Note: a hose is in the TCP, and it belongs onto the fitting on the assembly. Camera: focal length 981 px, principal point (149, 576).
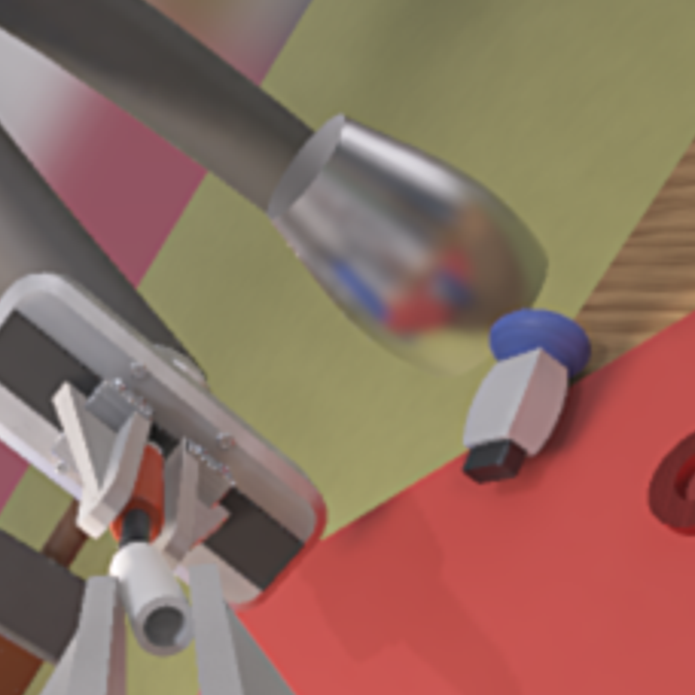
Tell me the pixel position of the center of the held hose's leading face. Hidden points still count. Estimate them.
(138, 568)
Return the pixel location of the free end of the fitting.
(133, 557)
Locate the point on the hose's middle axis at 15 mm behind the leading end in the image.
(151, 596)
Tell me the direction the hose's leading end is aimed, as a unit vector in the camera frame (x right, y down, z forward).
[-0.15, -0.32, 0.94]
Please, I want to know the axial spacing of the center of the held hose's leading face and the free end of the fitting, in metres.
0.013
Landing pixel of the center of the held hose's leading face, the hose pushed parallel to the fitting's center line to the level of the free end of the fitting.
(140, 548)
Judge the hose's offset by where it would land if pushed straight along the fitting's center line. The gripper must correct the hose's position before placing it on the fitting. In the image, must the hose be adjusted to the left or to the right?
To the left
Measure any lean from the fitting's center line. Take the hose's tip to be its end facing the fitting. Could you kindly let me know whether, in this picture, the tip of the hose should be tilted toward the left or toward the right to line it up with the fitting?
The tip should be tilted toward the right.
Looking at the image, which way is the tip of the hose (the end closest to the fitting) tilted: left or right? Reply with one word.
left
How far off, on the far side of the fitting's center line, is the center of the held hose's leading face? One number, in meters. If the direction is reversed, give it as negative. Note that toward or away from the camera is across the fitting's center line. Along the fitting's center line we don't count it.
-0.002
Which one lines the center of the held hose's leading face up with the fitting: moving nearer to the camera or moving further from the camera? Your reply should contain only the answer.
further
